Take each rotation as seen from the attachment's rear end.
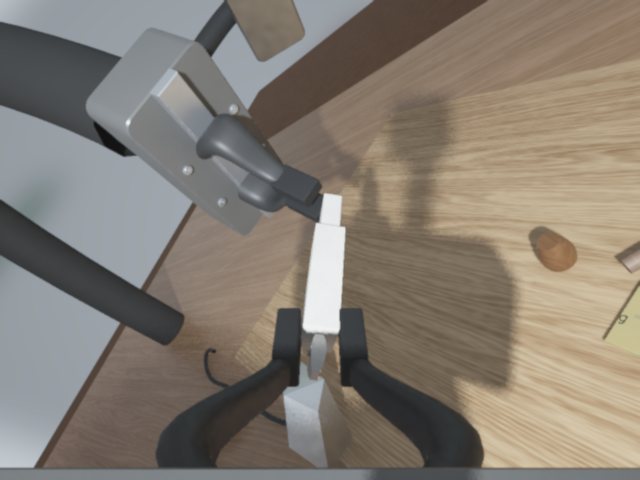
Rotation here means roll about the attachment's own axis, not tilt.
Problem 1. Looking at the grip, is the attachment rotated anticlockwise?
No
